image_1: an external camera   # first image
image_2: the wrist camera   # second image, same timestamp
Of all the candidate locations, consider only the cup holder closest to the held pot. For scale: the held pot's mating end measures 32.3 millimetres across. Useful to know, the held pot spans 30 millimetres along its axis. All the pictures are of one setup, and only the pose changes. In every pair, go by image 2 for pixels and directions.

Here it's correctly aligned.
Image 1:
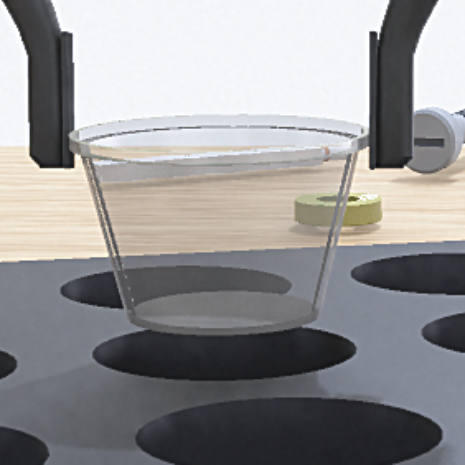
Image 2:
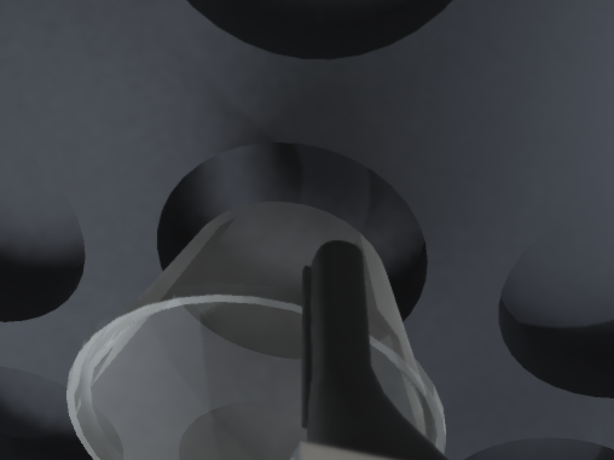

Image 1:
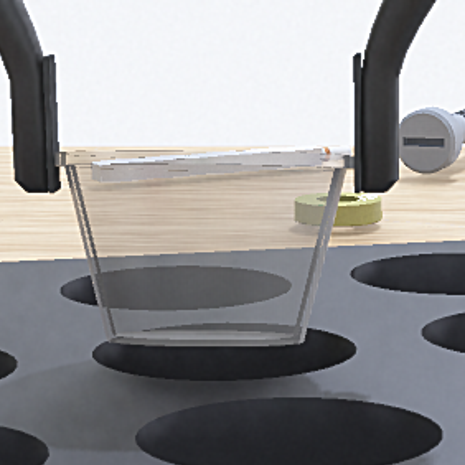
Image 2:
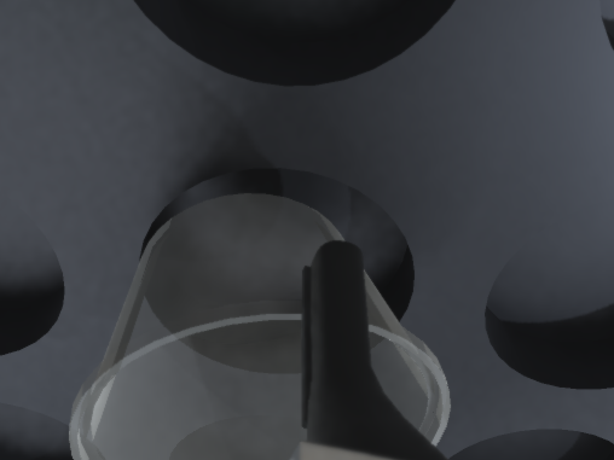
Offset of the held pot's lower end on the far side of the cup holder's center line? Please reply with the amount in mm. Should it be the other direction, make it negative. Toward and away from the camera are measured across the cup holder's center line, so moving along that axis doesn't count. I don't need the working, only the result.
-4
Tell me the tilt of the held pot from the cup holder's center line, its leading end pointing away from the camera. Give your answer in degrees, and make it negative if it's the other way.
-2.6
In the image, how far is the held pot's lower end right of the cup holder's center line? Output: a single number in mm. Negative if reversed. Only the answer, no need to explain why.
-5
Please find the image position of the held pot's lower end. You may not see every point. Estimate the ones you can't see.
(245, 276)
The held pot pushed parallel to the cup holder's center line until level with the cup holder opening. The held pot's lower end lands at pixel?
(247, 264)
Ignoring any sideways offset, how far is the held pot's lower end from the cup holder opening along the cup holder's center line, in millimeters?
3 mm
